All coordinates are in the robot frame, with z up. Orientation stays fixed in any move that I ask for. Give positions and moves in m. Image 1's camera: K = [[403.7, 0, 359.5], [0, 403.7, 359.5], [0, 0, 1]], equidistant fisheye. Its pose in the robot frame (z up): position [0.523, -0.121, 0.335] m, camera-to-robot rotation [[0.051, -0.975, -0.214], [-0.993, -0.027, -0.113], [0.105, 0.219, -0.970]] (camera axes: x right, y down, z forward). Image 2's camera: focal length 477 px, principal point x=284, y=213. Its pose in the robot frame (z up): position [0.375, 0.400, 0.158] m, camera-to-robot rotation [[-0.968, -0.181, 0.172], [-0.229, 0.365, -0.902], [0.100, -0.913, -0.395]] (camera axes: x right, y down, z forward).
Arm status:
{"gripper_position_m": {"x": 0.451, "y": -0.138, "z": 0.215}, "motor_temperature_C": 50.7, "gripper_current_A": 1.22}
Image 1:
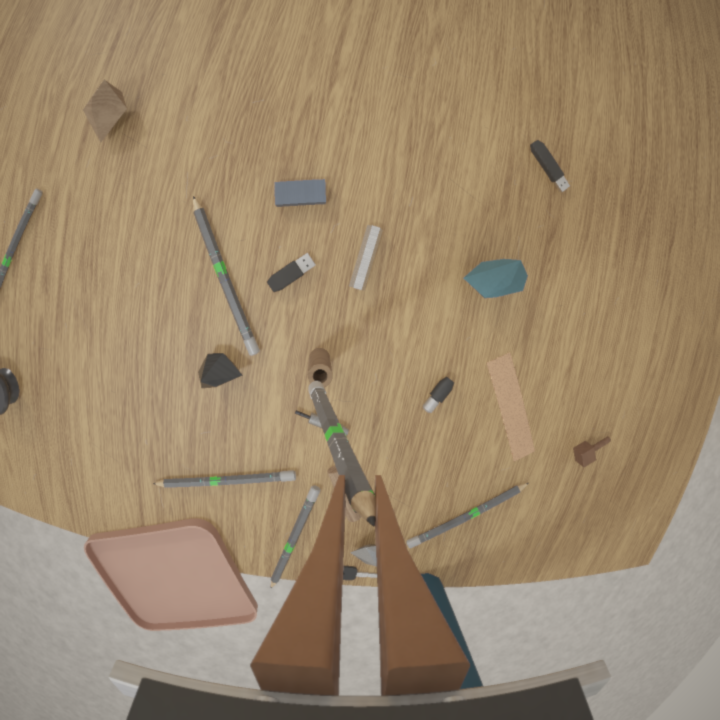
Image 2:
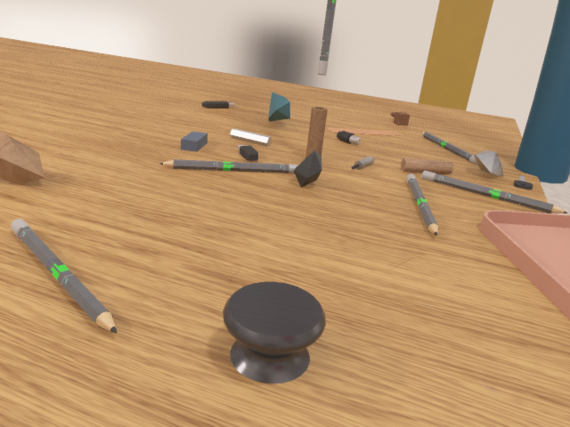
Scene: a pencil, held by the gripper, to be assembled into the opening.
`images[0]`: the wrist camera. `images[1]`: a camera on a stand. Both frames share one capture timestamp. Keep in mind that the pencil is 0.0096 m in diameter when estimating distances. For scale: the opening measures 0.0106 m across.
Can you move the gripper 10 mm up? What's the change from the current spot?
{"x": 0.000, "y": 0.000, "z": 0.010}
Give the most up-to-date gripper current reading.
1.22 A
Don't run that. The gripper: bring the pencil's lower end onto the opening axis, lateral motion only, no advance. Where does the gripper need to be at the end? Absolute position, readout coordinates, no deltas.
{"x": 0.449, "y": -0.141, "z": 0.215}
